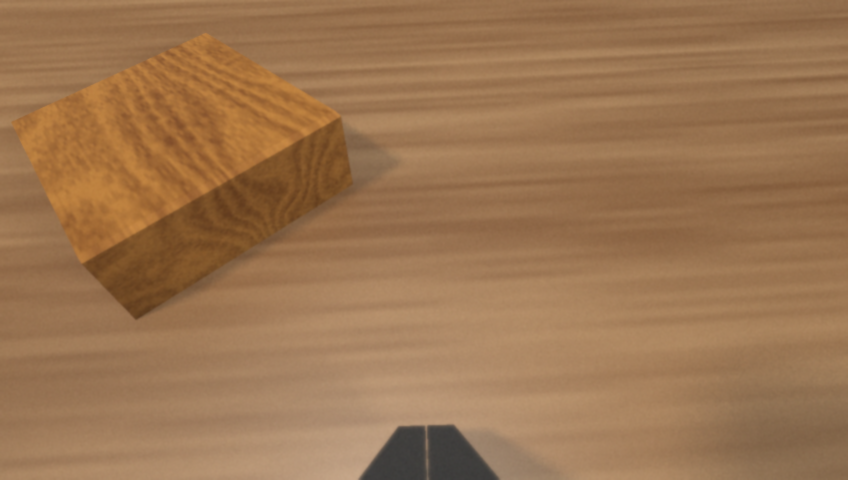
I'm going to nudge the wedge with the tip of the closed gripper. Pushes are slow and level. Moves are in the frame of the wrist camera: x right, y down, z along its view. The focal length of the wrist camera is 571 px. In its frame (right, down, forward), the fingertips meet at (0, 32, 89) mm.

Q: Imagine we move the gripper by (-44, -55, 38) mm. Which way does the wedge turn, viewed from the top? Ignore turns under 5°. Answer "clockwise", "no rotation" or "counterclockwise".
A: counterclockwise
